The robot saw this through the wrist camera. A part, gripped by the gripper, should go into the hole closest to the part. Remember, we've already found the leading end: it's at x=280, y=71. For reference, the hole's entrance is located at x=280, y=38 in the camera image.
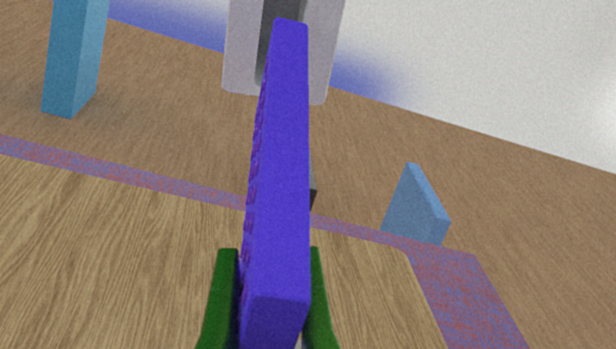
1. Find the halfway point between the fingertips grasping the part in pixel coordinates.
x=269, y=263
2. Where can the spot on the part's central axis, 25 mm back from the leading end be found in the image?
x=278, y=106
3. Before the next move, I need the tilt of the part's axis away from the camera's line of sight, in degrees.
29
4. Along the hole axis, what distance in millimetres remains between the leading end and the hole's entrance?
27.0 mm
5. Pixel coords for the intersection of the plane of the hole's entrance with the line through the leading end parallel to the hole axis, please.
x=280, y=43
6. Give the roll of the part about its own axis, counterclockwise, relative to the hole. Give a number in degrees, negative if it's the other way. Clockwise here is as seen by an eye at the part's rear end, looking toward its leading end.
-3
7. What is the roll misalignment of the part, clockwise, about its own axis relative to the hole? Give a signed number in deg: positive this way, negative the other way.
+3
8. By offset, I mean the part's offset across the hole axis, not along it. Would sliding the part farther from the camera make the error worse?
Yes
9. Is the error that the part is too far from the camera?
Yes
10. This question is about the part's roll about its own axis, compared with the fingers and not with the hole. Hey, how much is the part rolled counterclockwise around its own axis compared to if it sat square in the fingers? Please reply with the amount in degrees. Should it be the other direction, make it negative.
-12
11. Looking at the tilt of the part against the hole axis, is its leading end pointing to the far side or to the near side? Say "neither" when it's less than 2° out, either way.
Near side
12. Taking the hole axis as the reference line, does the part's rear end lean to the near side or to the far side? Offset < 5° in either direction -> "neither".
neither
